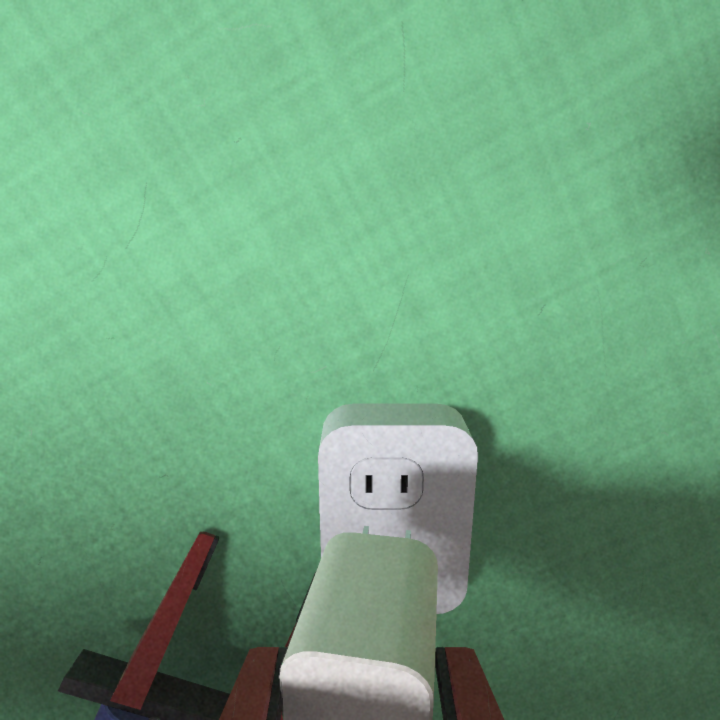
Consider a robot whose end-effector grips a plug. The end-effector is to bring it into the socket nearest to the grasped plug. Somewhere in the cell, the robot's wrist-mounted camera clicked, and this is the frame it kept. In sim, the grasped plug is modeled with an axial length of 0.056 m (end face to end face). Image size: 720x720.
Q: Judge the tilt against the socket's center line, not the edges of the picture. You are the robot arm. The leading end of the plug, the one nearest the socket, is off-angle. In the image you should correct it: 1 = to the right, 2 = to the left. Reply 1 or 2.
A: 2

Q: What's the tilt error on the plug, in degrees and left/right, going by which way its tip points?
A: 9° right

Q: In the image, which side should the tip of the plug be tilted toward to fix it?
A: Left

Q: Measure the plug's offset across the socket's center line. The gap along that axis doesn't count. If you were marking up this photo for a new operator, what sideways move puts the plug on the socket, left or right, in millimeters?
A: Right, 1 mm

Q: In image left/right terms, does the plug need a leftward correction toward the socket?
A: No

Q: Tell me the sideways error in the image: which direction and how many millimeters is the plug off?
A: Left, 1 mm

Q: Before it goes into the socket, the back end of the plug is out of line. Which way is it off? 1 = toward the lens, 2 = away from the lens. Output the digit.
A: 1
